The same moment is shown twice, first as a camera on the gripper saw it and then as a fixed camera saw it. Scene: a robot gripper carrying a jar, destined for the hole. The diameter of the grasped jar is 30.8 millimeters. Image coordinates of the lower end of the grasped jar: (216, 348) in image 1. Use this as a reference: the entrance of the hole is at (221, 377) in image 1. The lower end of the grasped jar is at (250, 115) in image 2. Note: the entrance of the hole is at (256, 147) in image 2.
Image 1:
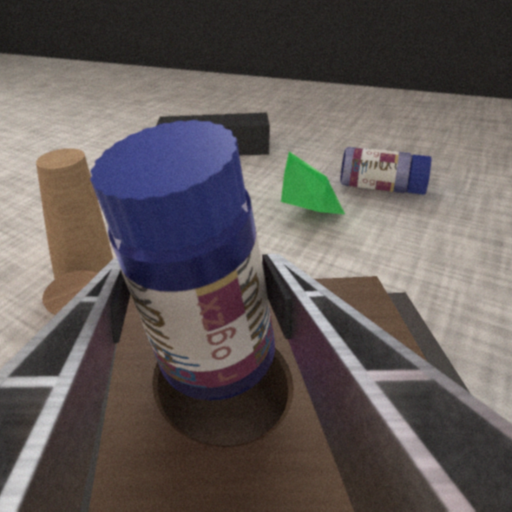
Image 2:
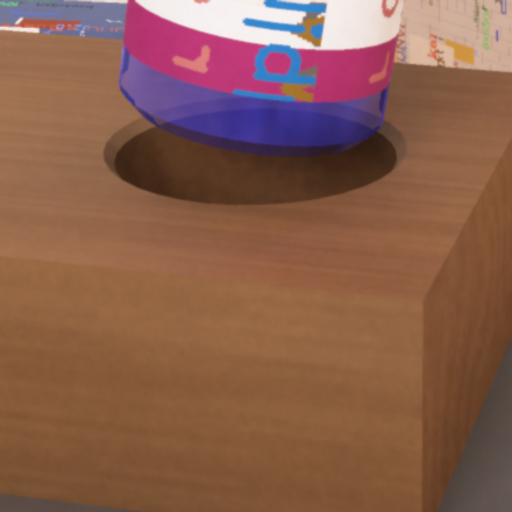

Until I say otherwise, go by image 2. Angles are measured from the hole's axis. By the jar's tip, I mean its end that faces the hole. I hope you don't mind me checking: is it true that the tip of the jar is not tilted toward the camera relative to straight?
No

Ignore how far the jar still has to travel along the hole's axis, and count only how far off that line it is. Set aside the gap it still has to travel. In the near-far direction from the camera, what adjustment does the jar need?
Move it farther from the camera.

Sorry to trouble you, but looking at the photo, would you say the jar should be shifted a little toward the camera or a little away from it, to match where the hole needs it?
away

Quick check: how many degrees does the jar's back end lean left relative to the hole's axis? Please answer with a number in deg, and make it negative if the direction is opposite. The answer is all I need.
-9

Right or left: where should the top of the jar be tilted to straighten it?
left
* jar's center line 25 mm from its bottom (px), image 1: (197, 281)
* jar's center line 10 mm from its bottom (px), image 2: (261, 33)
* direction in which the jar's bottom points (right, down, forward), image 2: [-0.18, 0.91, 0.37]
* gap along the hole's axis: 5.7 mm
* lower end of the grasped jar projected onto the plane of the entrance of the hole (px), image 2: (252, 160)
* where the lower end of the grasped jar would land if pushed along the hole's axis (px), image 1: (216, 363)
